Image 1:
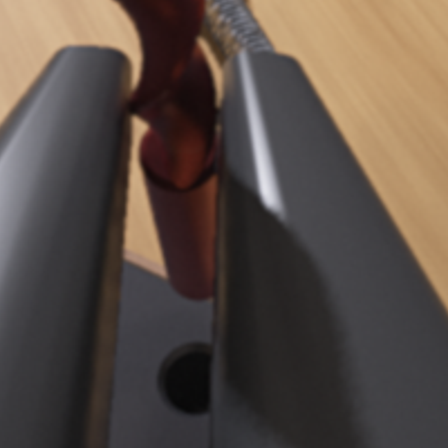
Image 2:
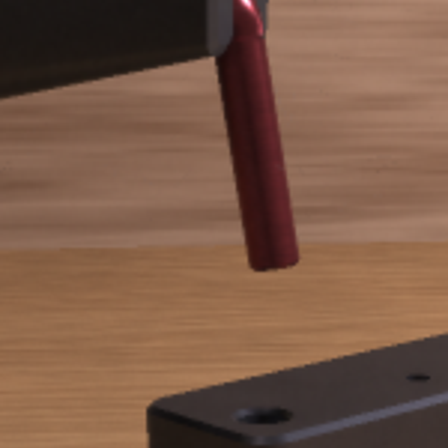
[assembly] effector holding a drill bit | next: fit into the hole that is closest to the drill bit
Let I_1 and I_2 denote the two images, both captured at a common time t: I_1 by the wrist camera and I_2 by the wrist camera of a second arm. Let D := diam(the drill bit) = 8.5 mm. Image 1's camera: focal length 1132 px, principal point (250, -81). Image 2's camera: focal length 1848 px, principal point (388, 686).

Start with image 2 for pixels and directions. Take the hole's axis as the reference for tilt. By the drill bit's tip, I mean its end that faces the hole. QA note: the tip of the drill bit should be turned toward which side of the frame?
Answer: Left
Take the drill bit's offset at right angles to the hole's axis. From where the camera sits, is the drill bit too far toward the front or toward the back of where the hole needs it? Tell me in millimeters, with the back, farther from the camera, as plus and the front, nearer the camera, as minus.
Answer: -1.2 mm
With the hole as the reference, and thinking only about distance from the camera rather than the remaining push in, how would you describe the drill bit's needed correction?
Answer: Further from the camera
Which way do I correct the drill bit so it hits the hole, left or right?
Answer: left
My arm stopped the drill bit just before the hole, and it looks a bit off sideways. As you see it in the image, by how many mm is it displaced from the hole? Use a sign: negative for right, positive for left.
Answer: -2.6 mm
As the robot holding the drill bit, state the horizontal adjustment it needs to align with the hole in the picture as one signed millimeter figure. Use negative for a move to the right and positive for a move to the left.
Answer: +2.6 mm
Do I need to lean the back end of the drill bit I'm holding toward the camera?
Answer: Yes.
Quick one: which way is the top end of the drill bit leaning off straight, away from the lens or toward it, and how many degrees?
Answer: Away from the lens, 8°
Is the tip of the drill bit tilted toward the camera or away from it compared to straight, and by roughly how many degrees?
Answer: Toward the camera, 8°
